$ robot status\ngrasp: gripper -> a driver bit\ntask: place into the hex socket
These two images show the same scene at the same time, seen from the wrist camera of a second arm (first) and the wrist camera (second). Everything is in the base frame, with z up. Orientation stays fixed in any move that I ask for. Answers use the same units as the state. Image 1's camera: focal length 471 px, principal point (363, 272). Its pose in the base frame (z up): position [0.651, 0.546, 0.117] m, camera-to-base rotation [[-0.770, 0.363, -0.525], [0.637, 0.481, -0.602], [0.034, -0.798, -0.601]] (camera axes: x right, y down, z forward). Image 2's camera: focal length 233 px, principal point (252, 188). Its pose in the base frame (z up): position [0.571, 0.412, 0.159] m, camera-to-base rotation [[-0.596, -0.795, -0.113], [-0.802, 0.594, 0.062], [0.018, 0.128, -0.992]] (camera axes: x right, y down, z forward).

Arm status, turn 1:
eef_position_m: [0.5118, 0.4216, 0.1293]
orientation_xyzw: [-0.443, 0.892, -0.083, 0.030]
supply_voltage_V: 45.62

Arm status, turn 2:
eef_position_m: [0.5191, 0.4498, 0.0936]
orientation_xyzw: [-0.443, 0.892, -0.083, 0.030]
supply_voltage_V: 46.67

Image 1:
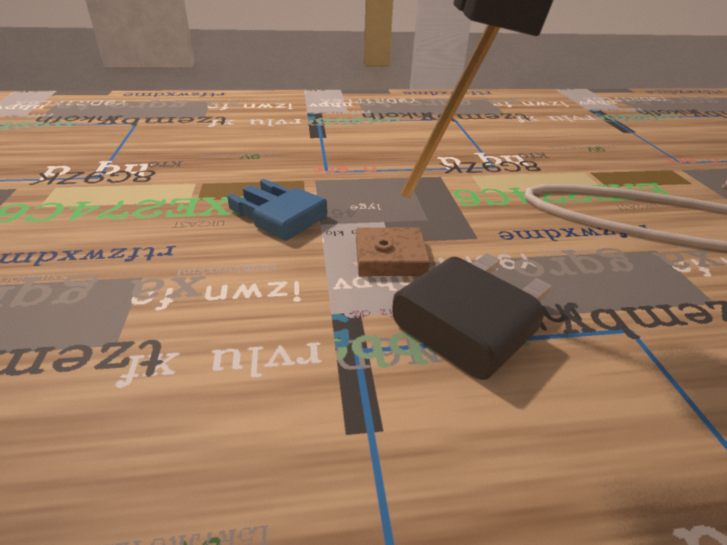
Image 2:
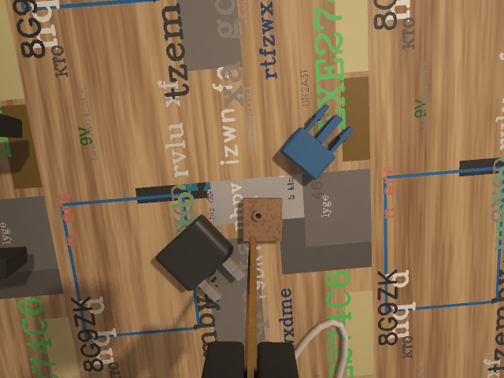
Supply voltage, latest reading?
46.67 V

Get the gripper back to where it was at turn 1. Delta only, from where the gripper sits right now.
[-0.0073, -0.0282, 0.0357]

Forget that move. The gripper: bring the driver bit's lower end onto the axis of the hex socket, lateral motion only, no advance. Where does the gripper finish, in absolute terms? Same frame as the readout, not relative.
[0.5217, 0.4426, 0.0936]

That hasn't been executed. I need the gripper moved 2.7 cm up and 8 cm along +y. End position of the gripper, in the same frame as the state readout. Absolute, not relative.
[0.5191, 0.5298, 0.1206]
